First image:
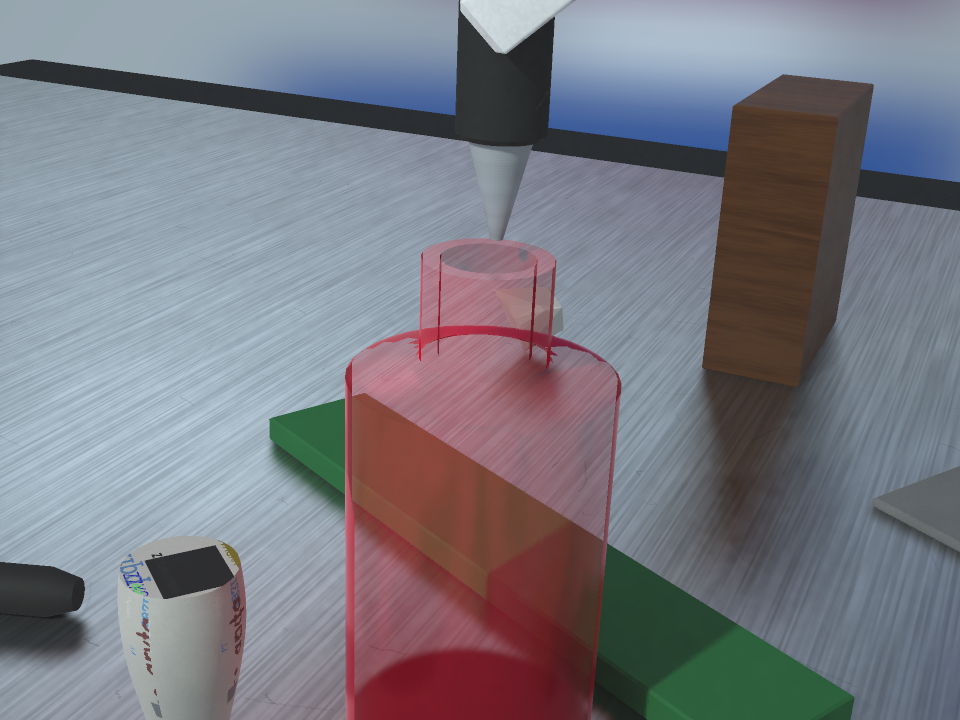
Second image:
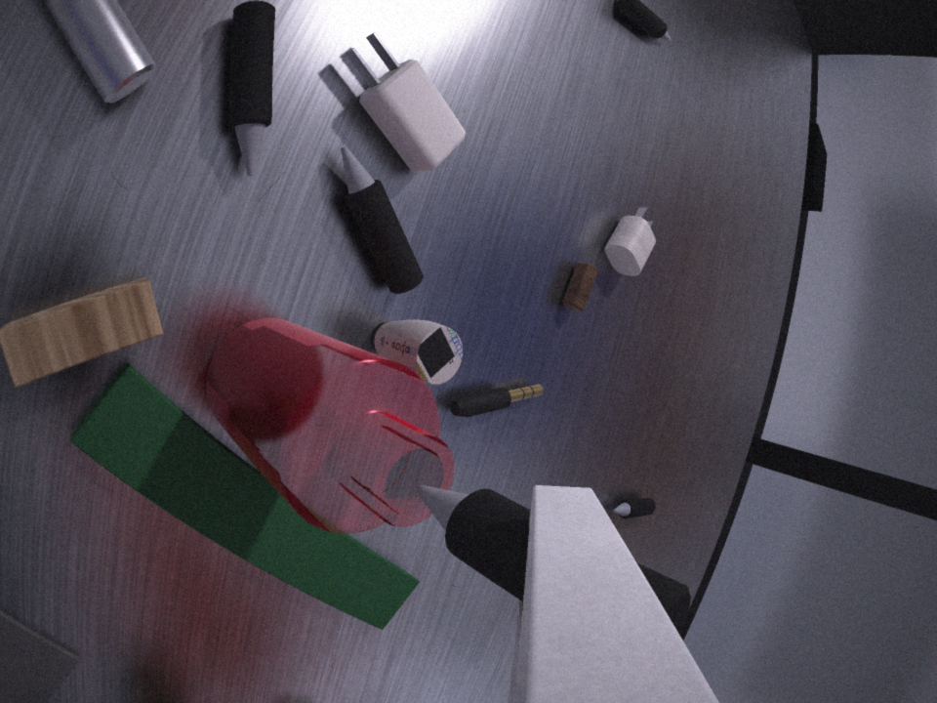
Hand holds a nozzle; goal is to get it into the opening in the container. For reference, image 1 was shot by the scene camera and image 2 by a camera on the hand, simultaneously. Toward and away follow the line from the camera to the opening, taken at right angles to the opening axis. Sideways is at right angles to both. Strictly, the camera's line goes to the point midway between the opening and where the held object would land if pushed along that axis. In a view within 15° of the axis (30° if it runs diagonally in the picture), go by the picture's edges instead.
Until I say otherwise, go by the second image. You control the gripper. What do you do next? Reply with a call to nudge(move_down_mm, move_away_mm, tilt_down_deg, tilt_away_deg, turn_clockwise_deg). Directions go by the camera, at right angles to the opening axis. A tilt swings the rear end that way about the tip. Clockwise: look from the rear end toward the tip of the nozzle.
nudge(-0.8, 0.9, 0, 0, 0)
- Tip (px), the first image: (496, 238)
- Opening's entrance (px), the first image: (488, 258)
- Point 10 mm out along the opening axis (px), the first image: (491, 202)
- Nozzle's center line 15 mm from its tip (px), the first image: (500, 154)
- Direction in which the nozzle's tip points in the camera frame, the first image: [-0.04, 0.92, 0.38]
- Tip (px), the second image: (420, 489)
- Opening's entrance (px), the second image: (415, 482)
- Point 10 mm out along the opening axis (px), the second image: (441, 498)
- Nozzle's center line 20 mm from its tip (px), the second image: (478, 526)
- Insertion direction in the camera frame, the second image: [-0.66, -0.19, 0.73]
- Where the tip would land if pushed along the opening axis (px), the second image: (411, 483)
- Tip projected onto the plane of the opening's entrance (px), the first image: (495, 258)
